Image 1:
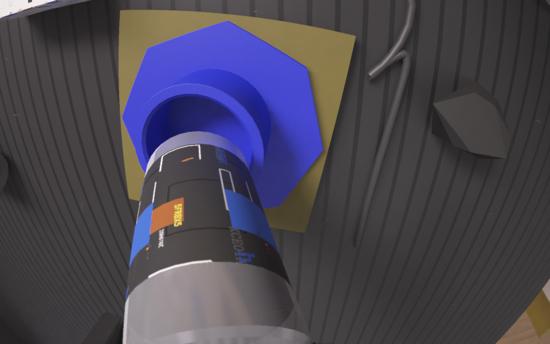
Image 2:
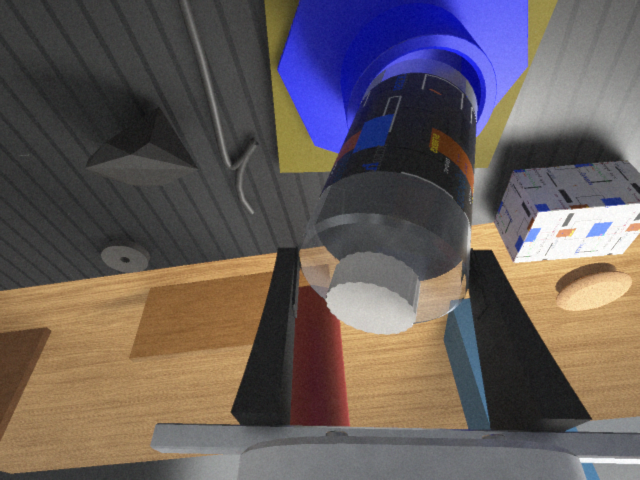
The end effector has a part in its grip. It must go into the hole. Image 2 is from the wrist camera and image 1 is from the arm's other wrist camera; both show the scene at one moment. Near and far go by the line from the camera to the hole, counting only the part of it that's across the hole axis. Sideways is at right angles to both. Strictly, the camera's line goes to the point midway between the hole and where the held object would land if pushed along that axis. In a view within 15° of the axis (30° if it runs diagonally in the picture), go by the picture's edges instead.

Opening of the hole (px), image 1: (194,152)
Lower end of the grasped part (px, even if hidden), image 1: (197,177)
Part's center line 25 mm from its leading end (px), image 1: (199,205)
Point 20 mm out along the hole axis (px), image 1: (183,168)
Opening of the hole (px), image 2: (420,112)
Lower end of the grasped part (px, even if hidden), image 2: (417,114)
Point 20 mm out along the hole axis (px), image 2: (428,132)
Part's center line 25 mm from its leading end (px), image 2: (410,141)
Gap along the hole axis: 14.5 mm
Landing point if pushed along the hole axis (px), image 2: (411,99)
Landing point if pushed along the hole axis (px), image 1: (204,165)
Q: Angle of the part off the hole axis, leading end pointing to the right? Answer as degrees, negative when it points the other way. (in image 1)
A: -17
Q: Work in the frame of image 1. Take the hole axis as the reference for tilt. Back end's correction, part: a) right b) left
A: b
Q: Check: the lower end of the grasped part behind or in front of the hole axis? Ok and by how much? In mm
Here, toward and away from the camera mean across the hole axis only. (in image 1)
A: 4.0 mm behind
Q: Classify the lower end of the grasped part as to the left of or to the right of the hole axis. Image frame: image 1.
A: Right
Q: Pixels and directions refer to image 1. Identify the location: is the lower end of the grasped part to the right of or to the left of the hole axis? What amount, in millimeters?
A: 9.1 mm right
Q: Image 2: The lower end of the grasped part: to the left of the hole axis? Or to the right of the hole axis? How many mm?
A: 1.7 mm left
